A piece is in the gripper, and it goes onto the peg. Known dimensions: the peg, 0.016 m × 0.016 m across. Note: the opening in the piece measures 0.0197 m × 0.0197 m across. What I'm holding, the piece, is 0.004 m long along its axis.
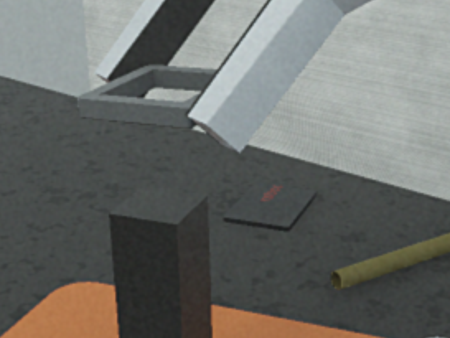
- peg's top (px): (159, 204)
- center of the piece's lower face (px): (169, 104)
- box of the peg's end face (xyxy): [108, 185, 207, 224]
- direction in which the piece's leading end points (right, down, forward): [0.07, 0.94, 0.34]
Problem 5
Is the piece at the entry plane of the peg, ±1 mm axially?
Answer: no
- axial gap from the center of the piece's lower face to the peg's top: 2.41 cm
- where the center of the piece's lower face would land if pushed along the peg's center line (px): (174, 211)
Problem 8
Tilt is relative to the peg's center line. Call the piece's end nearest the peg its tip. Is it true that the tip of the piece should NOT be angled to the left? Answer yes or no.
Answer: no
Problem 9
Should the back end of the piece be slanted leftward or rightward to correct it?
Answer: It should be slanted rightward.
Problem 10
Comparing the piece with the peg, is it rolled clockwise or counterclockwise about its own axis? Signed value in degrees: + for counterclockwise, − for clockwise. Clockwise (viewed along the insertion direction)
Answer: -6
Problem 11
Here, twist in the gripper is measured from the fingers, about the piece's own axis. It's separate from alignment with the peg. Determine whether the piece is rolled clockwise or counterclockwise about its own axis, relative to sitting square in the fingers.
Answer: counterclockwise
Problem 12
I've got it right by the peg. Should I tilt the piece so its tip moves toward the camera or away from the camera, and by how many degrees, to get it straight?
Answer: Tip away from the camera, 2°
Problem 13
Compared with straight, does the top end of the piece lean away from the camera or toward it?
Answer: away
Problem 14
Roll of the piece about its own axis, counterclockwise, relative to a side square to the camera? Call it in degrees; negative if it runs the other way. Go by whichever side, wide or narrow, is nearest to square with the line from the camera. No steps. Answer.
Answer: -34
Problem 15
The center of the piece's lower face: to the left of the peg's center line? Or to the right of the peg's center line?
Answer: right
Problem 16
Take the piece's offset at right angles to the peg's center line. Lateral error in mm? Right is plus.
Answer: 3.2 mm
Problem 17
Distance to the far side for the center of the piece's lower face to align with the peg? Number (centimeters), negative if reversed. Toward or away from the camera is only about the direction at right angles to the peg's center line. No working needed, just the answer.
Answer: +0.44
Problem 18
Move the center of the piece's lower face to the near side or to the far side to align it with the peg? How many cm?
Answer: far side, 0.44 cm
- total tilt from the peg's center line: 3 degrees
